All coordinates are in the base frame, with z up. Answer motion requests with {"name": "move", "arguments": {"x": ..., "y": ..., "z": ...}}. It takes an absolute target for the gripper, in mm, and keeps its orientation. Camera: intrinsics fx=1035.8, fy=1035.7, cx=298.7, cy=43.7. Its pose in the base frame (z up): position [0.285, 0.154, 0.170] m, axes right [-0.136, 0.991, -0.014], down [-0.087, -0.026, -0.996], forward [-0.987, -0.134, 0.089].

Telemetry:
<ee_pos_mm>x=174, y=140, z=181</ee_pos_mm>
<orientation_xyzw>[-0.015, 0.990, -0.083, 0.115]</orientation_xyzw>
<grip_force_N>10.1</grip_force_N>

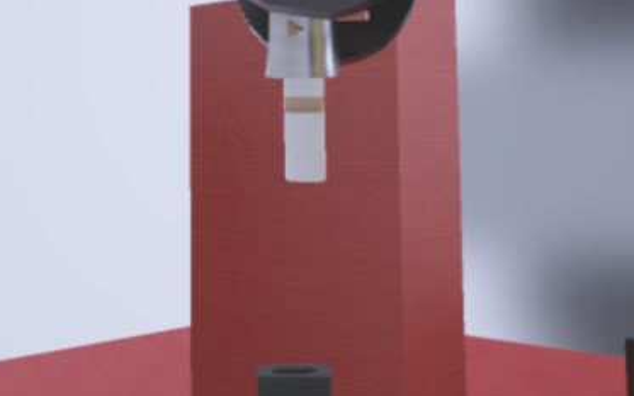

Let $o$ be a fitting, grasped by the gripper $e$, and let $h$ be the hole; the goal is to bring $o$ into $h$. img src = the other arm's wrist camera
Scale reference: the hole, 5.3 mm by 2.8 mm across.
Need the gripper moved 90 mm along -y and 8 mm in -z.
{"name": "move", "arguments": {"x": 174, "y": 50, "z": 173}}
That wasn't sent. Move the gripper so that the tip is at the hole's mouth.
{"name": "move", "arguments": {"x": 174, "y": 138, "z": 160}}
